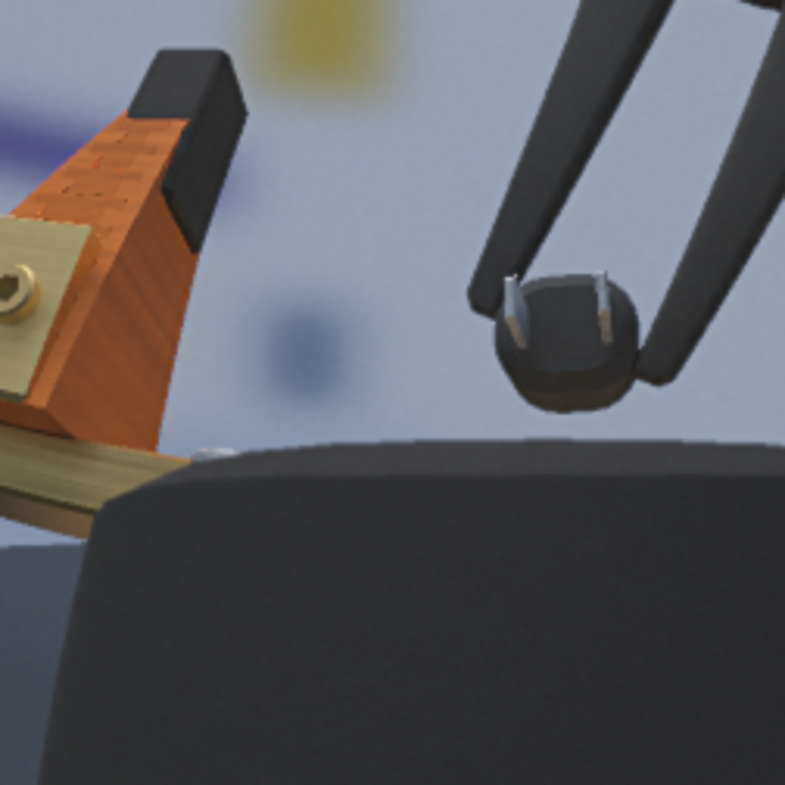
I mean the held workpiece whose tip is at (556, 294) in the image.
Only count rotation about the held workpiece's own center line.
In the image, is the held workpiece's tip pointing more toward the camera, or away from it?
toward
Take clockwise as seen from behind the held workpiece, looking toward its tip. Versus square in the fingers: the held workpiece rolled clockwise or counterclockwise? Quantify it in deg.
clockwise, 27 deg
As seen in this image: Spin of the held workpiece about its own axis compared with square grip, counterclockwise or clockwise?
counterclockwise
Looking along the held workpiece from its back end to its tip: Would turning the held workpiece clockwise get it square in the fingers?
no
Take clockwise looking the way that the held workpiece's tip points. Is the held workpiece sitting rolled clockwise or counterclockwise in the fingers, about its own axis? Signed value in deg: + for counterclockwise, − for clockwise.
-27
